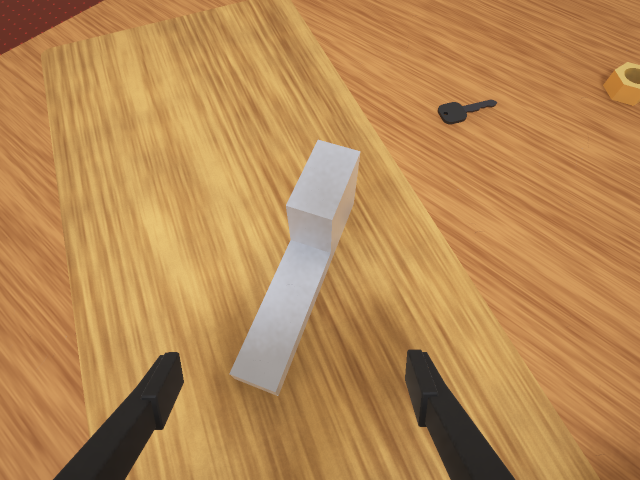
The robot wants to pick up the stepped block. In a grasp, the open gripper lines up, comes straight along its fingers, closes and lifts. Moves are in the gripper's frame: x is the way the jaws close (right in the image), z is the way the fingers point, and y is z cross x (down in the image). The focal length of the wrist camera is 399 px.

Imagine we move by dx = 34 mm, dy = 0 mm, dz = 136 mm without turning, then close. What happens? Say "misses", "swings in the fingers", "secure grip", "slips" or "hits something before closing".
hits something before closing
